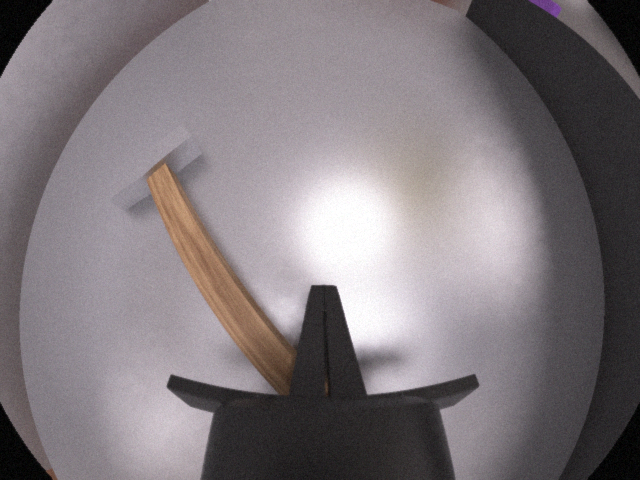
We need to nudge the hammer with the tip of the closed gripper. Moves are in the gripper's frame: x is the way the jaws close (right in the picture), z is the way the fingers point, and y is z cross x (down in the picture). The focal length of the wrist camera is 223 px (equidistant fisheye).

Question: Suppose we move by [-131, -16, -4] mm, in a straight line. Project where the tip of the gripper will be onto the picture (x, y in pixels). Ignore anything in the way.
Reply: [118, 256]

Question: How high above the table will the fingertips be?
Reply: 21 mm

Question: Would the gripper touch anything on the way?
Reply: Yes
